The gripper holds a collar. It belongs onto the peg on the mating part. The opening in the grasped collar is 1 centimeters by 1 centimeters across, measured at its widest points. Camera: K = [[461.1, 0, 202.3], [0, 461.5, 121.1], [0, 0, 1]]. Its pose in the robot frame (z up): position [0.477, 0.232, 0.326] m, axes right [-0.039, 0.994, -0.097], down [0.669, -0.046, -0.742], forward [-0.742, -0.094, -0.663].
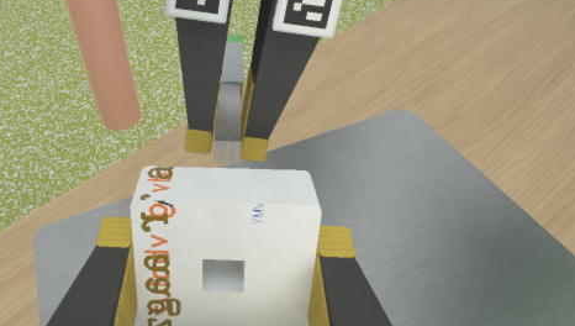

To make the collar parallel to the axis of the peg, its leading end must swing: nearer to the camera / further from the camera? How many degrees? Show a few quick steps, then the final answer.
Leading end at (223,235)
10 mm back along its center line: (223,261)
If it were straight, that would be at (222,265)
The difference has a component of 3.8 px nearer to the camera
At about 2.68 px/mm, that's 3.8 / 2.68 = 1.4 mm
Its tail end leans asin(1.4 / 10) = 8° that way, so its leading end points further from the camera
Answer: 8° nearer
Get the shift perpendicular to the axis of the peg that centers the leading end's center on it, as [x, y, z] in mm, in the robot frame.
[-0.3, 0.9, 1.8]
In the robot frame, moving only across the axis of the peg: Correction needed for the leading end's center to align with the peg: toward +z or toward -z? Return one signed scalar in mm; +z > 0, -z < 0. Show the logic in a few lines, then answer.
Move to the right ≈ 0.7 mm, along [0.01, 1.00, -0.08]
Move further from the camera ≈ -1.9 mm, along [0.15, -0.08, -0.99]
z: 0.7 × -0.08 + -1.9 × -0.99 = 1.8 mm
Answer: 1.8
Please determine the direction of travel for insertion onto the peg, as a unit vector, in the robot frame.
[-0.99, 0.00, -0.15]
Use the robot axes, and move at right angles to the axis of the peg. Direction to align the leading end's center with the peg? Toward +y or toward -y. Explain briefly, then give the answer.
Move to the right ≈ 0.7 mm, along [0.01, 1.00, -0.08]
Move further from the camera ≈ -1.9 mm, along [0.15, -0.08, -0.99]
y: 0.7 × 1.0 + -1.9 × -0.08 = 0.9 mm
Answer: +y
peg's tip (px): (227,152)
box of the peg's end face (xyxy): [213, 140, 241, 163]
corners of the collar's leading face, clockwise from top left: (140,165), (311,169), (295,297), (148,291)
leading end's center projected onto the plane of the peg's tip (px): (225,156)
